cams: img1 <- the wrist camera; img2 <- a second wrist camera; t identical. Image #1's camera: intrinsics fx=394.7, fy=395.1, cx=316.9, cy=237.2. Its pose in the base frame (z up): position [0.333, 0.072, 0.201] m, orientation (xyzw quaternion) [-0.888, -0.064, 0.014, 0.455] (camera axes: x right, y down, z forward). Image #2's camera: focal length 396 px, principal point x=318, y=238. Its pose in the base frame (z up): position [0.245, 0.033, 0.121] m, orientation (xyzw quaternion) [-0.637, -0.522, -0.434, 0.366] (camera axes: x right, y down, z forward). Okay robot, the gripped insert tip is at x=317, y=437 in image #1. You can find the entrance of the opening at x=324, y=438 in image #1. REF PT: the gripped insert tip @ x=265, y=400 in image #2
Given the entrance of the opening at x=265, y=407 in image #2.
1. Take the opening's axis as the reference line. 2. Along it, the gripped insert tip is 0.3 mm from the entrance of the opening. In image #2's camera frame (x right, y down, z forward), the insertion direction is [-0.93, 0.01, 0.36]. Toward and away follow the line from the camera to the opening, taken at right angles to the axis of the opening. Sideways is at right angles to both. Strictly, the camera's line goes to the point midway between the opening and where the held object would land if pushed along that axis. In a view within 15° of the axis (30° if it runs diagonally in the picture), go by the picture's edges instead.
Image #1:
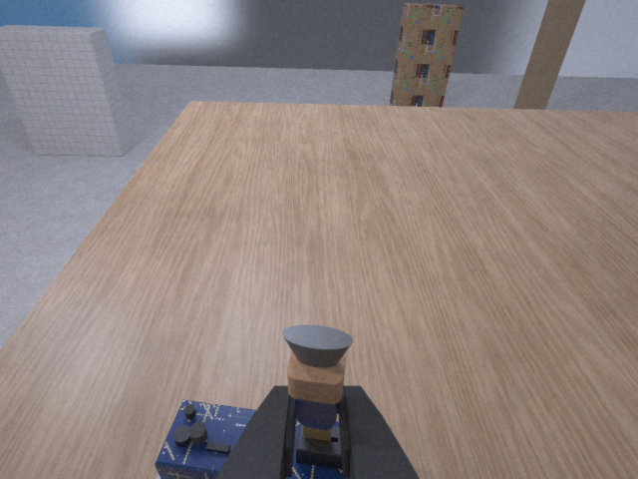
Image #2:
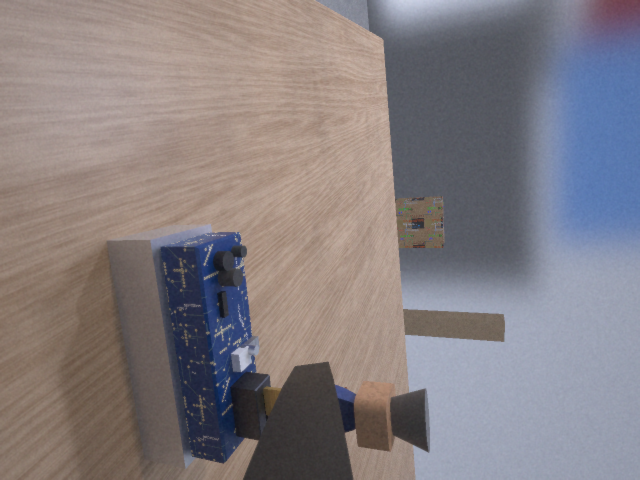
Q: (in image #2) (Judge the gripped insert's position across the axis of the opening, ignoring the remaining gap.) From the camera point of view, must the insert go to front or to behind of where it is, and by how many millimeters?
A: To behind, 1.7 mm
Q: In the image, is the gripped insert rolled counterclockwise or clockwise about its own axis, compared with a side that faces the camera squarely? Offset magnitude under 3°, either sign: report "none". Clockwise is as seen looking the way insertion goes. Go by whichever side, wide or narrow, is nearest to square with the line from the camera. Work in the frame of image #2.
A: counterclockwise
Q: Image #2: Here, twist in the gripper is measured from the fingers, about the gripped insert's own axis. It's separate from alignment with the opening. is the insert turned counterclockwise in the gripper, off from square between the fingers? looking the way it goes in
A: no
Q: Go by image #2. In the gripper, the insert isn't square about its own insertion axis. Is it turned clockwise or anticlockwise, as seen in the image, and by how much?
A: clockwise, 9°
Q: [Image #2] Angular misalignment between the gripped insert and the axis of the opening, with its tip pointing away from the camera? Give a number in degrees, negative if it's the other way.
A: 1
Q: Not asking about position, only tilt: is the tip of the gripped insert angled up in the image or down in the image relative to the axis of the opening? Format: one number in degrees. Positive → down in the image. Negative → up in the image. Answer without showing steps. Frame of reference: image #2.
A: 1
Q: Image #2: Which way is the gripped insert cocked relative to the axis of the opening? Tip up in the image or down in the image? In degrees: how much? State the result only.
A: 1° down
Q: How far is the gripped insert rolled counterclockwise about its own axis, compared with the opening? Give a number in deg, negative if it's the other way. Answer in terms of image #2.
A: -2
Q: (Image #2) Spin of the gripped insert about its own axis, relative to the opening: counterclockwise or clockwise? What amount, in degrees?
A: 2° clockwise
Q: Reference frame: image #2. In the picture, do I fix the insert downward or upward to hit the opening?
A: Fix it downward in the picture.
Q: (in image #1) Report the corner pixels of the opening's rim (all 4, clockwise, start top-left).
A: x=310, y=433, x=338, y=437, x=337, y=442, x=309, y=438
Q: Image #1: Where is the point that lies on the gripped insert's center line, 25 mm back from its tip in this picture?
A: x=317, y=400
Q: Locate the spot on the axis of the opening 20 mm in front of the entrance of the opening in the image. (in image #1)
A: x=326, y=409
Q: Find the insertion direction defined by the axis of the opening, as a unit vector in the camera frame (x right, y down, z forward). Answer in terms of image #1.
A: [-0.03, 0.81, 0.58]
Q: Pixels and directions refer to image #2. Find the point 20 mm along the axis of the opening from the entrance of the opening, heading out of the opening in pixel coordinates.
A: x=315, y=414
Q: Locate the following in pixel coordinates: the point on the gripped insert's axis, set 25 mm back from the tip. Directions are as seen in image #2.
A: x=328, y=408
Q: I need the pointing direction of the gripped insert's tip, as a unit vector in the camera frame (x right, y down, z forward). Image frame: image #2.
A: [-0.93, 0.04, 0.37]
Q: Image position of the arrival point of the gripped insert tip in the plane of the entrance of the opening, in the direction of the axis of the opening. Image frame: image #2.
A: x=264, y=400
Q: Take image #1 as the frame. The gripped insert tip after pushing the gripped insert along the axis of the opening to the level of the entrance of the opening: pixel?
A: x=317, y=437
